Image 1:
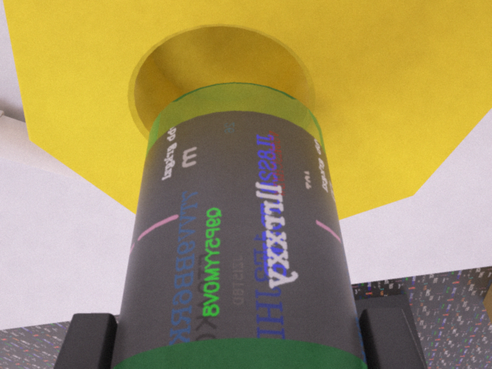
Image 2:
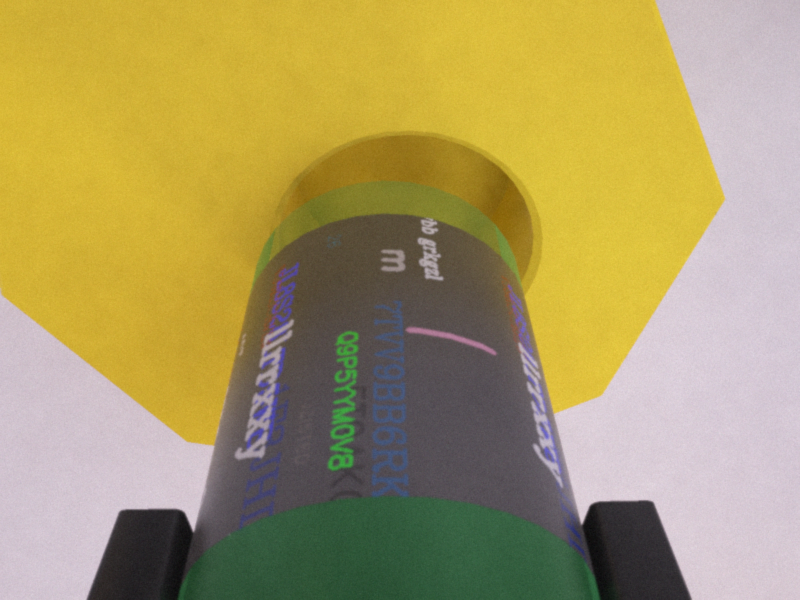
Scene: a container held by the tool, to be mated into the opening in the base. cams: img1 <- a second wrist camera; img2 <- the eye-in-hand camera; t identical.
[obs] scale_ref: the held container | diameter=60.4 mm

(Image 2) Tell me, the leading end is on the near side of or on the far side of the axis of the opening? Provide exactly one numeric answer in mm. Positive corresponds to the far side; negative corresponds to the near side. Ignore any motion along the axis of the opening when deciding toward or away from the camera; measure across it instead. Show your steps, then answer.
Image 2: leading end at (387, 291), opening at (406, 256)
Image 1: leading end at (236, 148), opening at (222, 108)
Let g be the gap along the axis, d the offset away from image 2's camera, and s the offset to the right in image 2
s ≈ -4.7 mm
In image 2 it looks 7.9 mm out along the axis: 0.59 g + 0.81 d + 0.02 s = 7.9
In image 1 it looks 13.5 mm out along the axis: 0.66 g - 0.75 d + 0.04 s = 13.5
Solving: g = 17.5 mm, d = -2.9 mm
Answer: -2.9
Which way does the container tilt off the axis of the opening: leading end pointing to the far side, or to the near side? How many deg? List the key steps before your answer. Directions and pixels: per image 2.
Leading end at (387, 291)
50 mm back along its center line: (388, 467)
If it were straight, that would be at (387, 468)
The difference has a component of 1.1 px to the near side
At about 3.49 px/mm, that's 1.1 / 3.49 = 0.3 mm
Its rear end leans asin(0.3 / 50) = 0° that way
Answer: 0°
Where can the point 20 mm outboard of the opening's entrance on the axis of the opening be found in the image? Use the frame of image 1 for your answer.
(222, 147)
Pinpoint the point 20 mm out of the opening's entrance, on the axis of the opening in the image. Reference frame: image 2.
(407, 307)
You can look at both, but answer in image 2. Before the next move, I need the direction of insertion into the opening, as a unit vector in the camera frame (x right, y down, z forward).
[-0.01, -0.64, 0.77]
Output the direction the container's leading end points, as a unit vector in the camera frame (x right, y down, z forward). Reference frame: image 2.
[-0.02, -0.63, 0.77]
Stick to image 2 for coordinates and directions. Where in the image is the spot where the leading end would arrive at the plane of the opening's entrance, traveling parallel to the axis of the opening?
(387, 247)
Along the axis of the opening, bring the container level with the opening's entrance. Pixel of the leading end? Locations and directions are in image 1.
(235, 114)
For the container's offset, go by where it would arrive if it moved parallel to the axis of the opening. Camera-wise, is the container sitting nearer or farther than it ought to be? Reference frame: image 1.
farther
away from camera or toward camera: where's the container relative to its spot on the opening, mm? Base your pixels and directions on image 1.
away from camera, 2.8 mm
